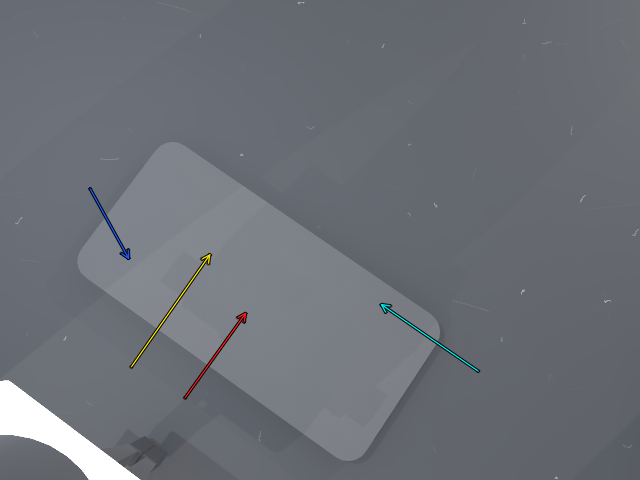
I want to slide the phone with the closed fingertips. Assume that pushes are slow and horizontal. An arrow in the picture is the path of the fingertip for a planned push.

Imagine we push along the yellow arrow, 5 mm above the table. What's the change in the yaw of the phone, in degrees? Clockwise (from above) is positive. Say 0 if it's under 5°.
24

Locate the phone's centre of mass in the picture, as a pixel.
(258, 296)
